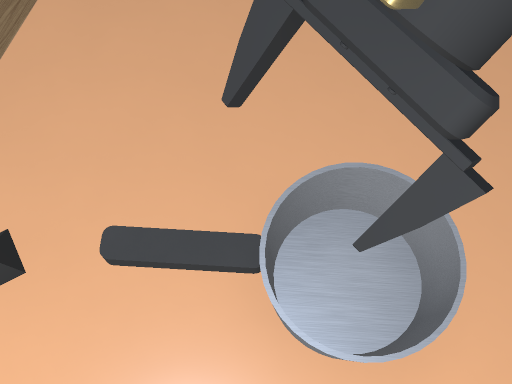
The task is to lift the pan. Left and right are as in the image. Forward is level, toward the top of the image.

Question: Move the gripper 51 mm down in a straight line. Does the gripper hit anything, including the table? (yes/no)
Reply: no
